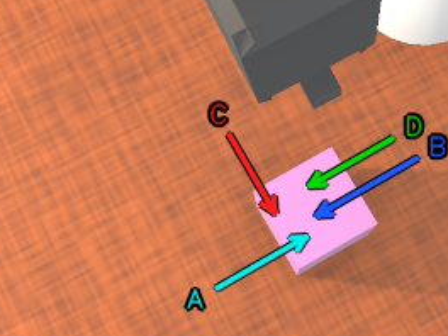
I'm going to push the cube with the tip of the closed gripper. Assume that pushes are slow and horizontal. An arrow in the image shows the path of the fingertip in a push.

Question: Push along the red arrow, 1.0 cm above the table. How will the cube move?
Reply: It slides, and turns counterclockwise by about 35° (seen from above).
